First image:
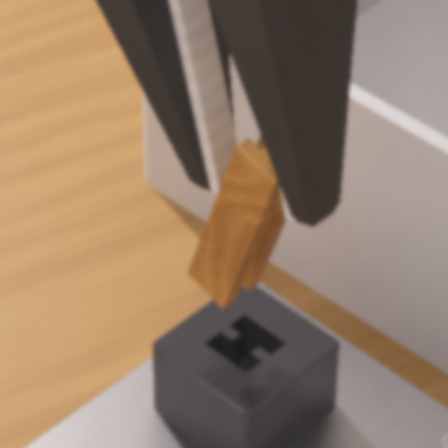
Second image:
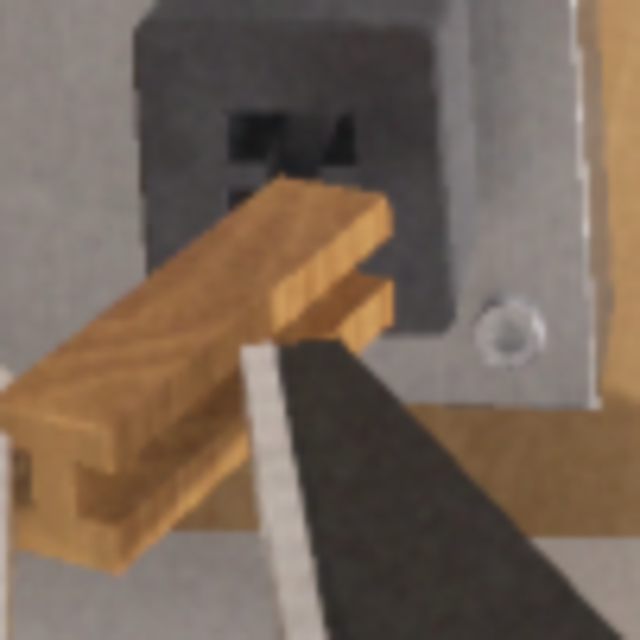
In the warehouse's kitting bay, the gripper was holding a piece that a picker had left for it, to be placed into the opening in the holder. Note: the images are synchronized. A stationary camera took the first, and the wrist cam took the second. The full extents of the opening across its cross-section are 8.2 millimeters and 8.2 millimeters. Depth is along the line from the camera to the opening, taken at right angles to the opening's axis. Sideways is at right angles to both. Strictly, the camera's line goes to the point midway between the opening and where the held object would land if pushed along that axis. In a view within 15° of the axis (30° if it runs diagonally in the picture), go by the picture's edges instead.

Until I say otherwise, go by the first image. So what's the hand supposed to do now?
Swing the piece's back end 13 degrees to the left and 13 degrees further from the camera, pivoting on its tip. Move the piece 3.3 mm to the right and 3.1 mm nearer to the camera. Then guide it straight in.

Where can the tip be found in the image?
x=222, y=279

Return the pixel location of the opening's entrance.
x=245, y=342

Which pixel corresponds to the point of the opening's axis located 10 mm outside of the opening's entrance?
x=246, y=291

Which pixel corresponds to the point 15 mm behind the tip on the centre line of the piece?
x=247, y=218

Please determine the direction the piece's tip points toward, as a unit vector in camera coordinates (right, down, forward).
[-0.23, 0.49, 0.84]

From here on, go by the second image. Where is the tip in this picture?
x=337, y=245

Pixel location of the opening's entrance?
x=290, y=179

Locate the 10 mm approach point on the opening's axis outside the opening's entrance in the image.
x=259, y=249

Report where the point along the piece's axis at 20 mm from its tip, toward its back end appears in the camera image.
x=158, y=396

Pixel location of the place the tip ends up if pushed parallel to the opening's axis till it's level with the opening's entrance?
x=362, y=180

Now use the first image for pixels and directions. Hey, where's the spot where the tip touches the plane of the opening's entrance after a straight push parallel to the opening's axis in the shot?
x=222, y=326

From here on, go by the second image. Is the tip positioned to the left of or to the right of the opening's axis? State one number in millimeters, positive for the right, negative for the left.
4.1

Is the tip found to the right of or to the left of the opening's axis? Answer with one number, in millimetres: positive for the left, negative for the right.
-4.1
